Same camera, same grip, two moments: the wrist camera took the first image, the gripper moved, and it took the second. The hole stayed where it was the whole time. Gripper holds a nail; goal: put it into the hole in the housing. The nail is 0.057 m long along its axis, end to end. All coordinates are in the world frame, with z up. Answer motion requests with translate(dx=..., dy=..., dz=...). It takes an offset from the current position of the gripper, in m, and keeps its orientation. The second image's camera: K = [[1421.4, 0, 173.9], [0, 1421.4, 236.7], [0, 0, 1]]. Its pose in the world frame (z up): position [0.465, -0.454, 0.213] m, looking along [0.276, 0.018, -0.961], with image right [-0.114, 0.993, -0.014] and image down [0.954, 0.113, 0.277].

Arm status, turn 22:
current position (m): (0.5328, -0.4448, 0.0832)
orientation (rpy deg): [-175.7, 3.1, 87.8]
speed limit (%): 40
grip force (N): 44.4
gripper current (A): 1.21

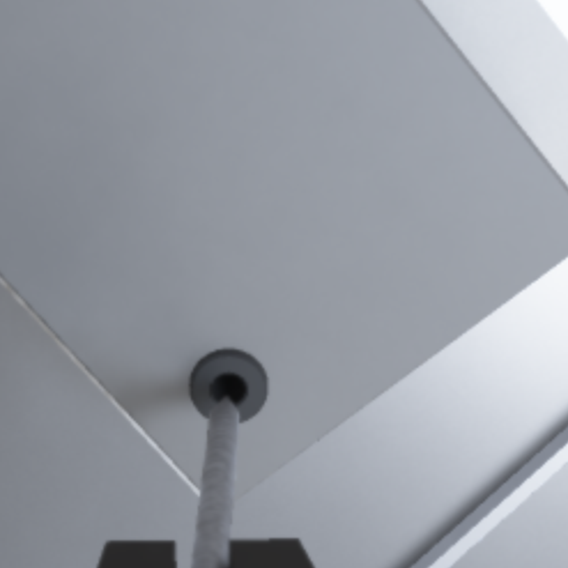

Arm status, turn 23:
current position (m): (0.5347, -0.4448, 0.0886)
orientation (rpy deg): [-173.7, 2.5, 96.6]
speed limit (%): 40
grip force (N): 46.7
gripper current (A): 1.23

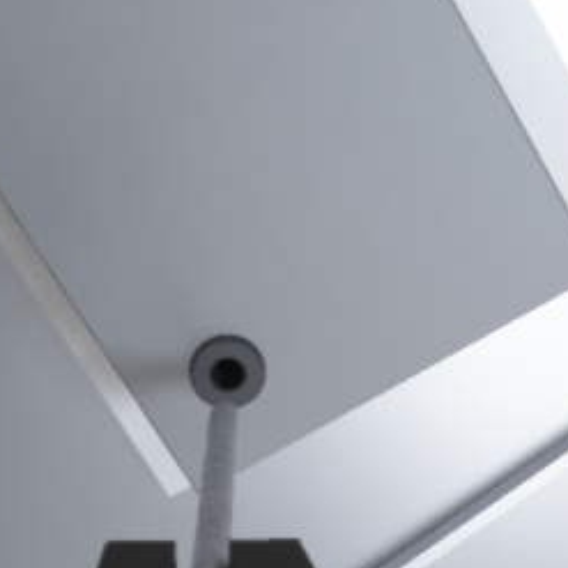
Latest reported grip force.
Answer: 46.7 N

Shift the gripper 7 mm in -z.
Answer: translate(dx=0.0000, dy=0.0000, dz=-0.0070)

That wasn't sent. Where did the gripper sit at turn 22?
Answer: (0.5328, -0.4448, 0.0832)
